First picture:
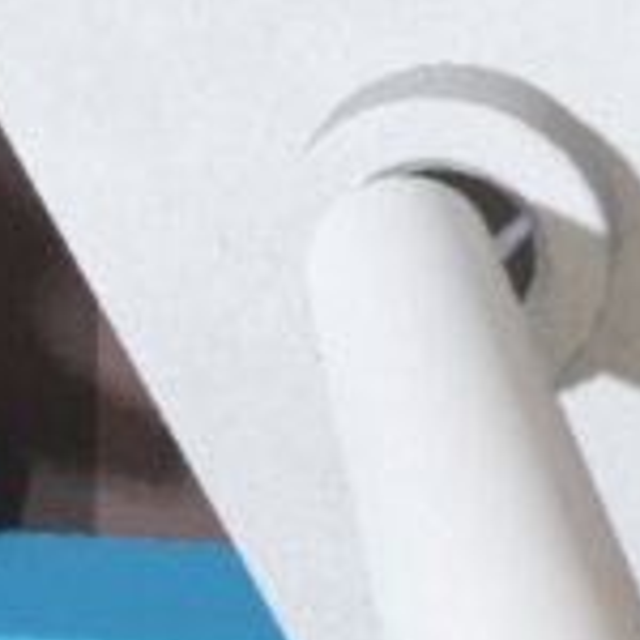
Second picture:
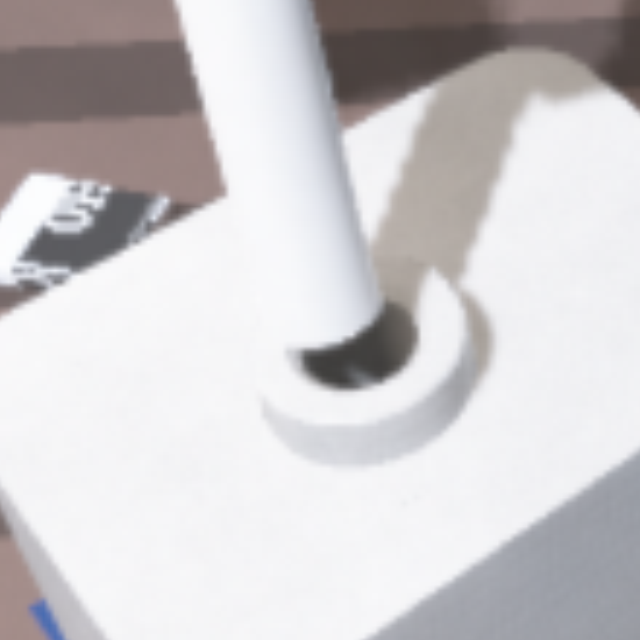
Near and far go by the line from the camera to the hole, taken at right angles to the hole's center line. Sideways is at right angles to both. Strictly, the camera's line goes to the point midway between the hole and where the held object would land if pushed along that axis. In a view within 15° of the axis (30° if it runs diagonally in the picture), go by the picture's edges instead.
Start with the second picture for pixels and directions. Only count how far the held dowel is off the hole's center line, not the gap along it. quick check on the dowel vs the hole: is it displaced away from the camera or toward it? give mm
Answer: toward the camera, 1.6 mm

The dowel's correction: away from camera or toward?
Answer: Away from the camera.

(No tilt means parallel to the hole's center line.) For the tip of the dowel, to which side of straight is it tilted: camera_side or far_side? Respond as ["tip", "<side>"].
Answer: ["tip", "camera_side"]

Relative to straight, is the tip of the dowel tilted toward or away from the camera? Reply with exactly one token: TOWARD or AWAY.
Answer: TOWARD

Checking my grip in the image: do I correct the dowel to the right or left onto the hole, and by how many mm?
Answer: Right, 2.8 mm
